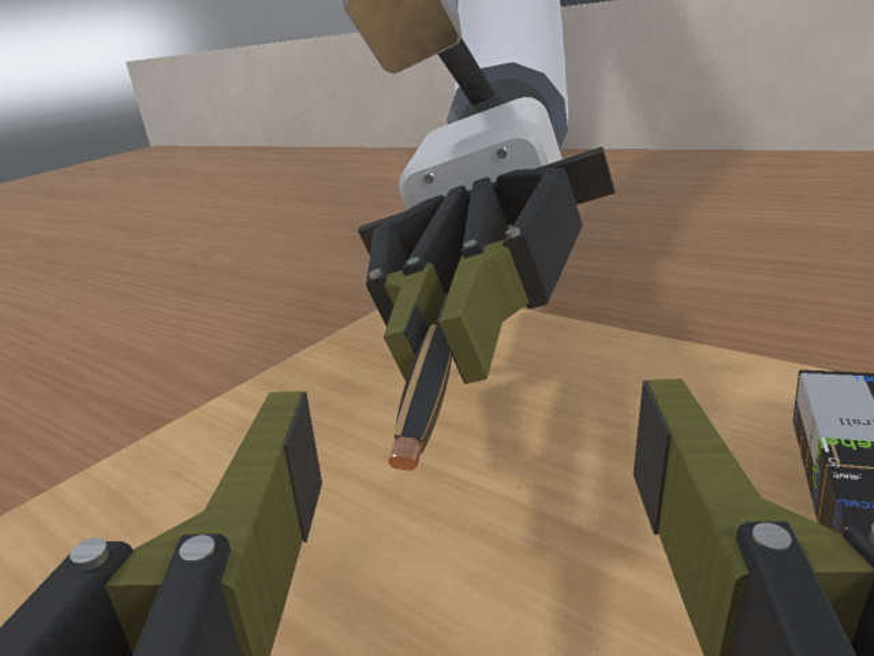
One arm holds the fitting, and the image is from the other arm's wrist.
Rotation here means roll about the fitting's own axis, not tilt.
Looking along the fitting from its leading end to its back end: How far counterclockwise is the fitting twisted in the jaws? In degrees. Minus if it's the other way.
-22
